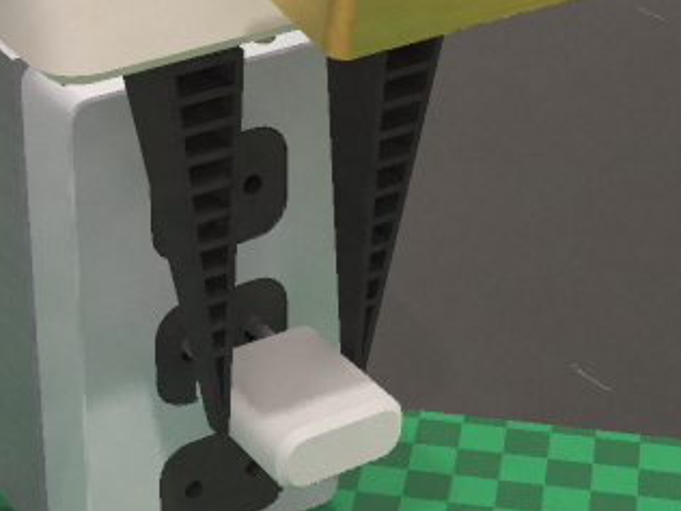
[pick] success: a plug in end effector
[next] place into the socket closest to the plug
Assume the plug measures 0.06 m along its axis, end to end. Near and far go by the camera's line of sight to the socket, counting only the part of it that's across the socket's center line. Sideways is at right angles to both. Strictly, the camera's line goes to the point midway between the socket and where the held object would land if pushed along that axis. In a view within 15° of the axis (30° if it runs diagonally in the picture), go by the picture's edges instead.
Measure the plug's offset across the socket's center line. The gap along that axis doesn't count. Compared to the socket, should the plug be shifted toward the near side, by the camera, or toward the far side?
Toward the far side, 3 mm.
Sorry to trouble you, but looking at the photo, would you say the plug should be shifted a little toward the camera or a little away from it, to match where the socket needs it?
away
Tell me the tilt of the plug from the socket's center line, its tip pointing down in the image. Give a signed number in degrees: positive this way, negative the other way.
0
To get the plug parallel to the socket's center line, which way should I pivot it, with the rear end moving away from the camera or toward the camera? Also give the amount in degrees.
0°
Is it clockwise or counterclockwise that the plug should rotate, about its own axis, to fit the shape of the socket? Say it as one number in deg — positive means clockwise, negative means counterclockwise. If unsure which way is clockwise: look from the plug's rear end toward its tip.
0
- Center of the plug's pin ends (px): [219, 332]
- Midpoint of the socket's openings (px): [222, 342]
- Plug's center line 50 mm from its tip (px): [322, 427]
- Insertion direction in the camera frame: [-0.51, -0.40, 0.76]
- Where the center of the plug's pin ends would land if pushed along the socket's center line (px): [218, 332]
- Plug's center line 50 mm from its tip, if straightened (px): [322, 427]
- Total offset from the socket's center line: 4 mm
